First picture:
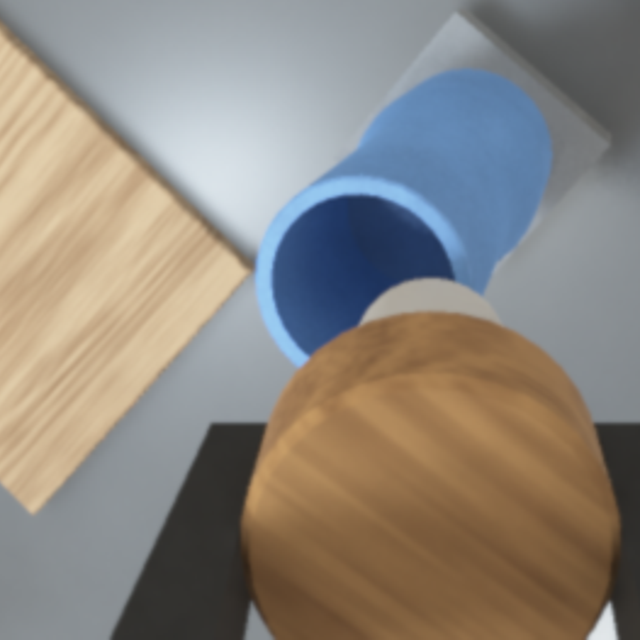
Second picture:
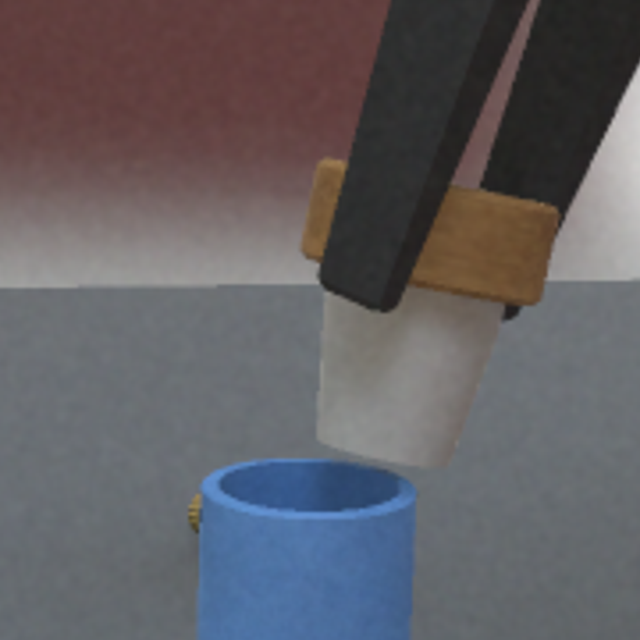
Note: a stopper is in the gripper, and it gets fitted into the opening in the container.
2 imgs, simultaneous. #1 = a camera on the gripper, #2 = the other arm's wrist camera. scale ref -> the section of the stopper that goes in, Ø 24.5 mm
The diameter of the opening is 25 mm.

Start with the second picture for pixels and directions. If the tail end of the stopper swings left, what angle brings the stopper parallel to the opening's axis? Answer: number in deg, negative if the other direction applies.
10

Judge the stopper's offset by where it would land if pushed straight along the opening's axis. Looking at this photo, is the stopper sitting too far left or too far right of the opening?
It's sitting too far right.

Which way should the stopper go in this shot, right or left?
It should go left.

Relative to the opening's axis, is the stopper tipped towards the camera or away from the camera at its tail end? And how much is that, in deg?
8° away

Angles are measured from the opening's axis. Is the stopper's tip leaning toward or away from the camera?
It's leaning toward the camera.

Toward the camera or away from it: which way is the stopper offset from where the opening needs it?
Away
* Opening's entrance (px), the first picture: [362, 287]
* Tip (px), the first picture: [430, 349]
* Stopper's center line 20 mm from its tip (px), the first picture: [430, 439]
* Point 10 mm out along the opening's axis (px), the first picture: [340, 315]
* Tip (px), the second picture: [382, 451]
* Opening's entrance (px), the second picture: [309, 485]
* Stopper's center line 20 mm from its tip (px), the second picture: [412, 311]
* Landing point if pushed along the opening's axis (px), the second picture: [381, 476]
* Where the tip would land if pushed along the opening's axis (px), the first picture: [436, 338]
